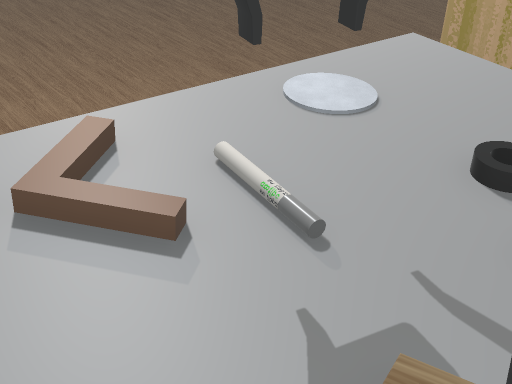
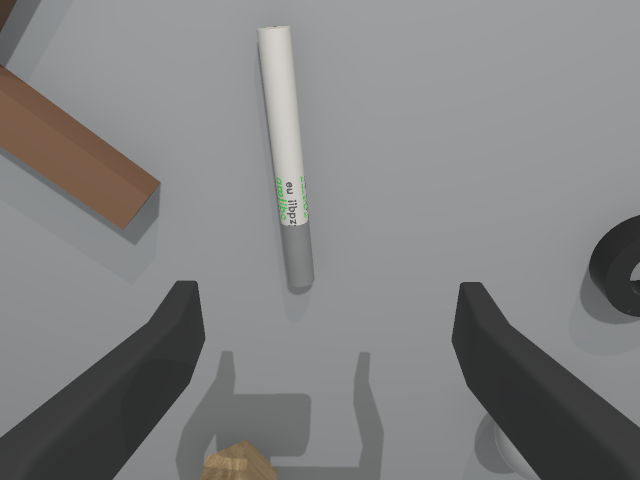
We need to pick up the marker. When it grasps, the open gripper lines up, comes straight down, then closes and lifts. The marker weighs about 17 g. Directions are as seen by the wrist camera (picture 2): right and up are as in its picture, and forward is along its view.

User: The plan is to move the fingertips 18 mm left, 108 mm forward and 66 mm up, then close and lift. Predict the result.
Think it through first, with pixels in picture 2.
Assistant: Open fingertips: [216, 158] and [363, 158]
Their height above the table: 8 mm
Way in: clear.
The fingers overlap it by 8 mm from their tips.
Width at the pads: 16 mm
Once gripped, the pads press on it head-on.
Weight: about 17 g
Center of mass: [289, 170], 6 mm horizontally from the middle of where it's gripped
The pads can hold that.
Answer: It's held firmly, and lifts cleanly.

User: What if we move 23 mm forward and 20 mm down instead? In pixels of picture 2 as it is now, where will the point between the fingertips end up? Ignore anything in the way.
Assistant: [326, 359]

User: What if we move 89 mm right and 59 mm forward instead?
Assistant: [533, 292]

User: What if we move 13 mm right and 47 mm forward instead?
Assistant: [357, 294]

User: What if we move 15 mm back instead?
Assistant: [328, 320]
